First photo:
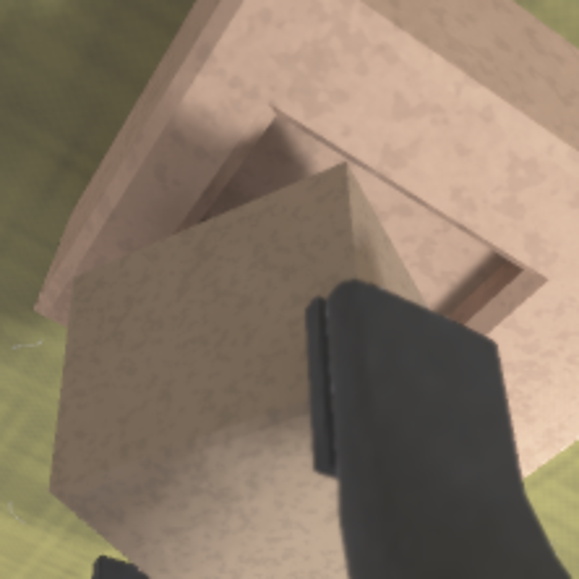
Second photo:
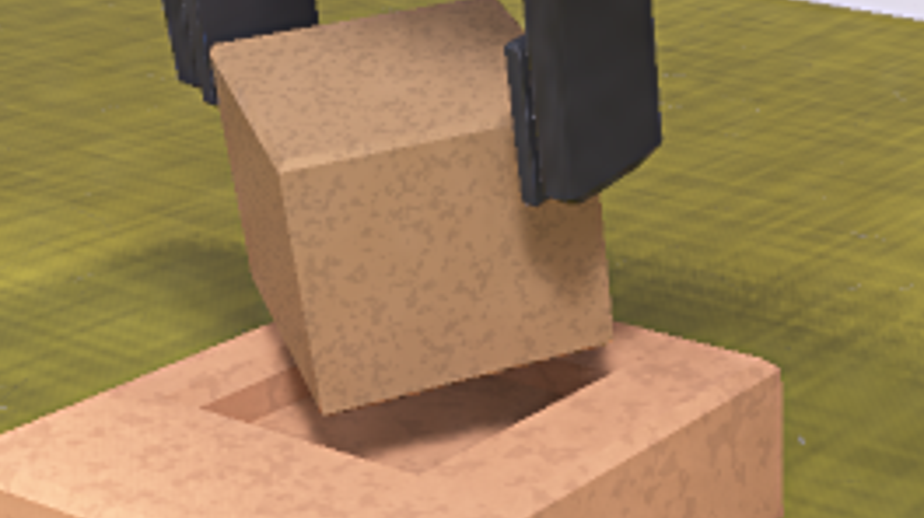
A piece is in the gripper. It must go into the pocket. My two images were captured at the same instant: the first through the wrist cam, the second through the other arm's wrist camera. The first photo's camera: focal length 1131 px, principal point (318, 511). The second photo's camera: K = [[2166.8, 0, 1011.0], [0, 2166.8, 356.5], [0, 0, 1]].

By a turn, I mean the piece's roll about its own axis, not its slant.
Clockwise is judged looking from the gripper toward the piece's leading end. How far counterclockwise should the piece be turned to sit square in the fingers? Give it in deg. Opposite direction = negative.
31.9
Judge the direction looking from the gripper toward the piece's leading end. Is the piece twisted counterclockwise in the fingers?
No
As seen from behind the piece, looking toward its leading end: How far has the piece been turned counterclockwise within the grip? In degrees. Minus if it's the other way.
-31.9
